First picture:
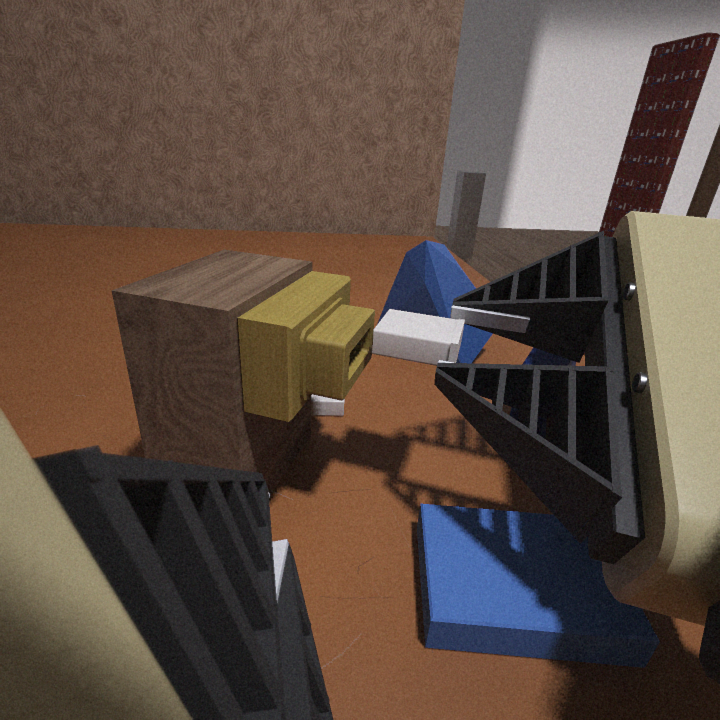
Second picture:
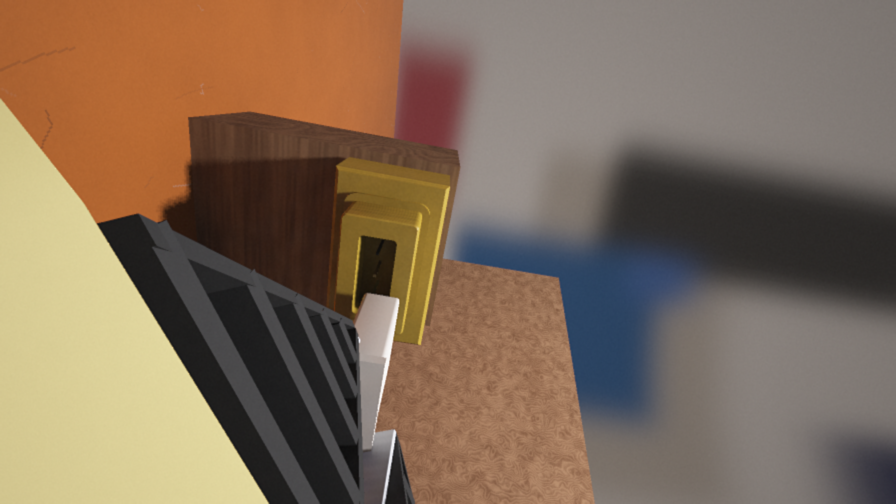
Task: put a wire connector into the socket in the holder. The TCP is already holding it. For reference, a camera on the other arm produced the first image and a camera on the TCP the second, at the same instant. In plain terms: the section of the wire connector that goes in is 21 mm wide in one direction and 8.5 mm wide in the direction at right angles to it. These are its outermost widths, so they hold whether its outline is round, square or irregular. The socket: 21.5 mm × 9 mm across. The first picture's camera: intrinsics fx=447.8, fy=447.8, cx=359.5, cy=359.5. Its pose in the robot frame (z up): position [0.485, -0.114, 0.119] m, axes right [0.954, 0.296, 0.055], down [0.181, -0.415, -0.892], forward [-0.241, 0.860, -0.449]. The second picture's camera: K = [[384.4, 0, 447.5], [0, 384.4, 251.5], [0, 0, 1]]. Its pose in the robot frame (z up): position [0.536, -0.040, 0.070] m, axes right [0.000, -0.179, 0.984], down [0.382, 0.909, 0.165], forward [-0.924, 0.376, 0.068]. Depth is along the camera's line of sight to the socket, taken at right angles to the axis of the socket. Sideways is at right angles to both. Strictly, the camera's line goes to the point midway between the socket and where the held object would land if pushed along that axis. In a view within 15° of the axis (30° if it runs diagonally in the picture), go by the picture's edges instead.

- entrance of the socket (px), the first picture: (360, 352)
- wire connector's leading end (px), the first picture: (380, 330)
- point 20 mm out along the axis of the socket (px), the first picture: (424, 364)
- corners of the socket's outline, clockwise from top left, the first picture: (370, 326), (368, 351), (348, 381), (349, 353)
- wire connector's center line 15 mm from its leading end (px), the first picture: (426, 338)
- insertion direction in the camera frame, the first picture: [-0.95, -0.18, 0.24]
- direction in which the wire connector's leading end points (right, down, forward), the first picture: [-0.95, -0.18, 0.24]
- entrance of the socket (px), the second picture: (373, 278)
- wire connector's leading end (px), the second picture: (376, 331)
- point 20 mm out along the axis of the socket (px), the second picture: (355, 323)
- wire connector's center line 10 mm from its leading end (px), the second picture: (369, 356)
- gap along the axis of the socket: 2.9 mm
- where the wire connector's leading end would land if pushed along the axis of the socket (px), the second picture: (378, 324)
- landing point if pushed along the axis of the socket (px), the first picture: (372, 328)
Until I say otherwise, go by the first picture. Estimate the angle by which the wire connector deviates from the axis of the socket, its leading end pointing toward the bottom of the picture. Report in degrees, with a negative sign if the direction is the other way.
0
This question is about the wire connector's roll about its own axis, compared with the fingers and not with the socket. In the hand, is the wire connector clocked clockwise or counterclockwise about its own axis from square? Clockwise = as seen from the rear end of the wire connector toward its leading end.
clockwise
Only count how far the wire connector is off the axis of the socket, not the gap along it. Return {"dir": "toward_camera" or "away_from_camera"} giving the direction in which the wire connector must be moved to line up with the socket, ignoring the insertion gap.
{"dir": "toward_camera"}
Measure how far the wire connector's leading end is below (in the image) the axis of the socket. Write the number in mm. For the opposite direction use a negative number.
-8.0
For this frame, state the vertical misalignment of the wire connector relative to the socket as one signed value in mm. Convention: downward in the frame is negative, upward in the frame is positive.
+8.0 mm
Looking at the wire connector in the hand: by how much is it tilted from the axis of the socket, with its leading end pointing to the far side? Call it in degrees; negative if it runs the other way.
0
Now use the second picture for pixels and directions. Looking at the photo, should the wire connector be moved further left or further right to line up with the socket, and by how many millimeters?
Further left, 5.0 mm
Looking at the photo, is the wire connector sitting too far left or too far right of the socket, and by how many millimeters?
Too far right, 5.0 mm
